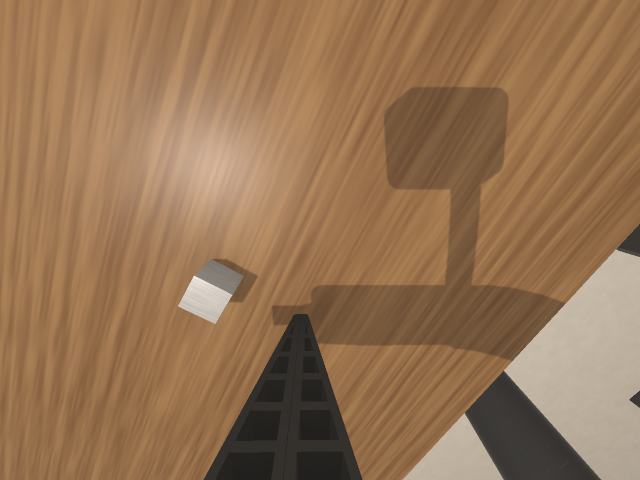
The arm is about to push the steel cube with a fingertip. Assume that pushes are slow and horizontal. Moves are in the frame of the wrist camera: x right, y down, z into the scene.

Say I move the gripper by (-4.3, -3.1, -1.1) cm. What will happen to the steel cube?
It slides, and turns counterclockwise by about 45° (seen from above).
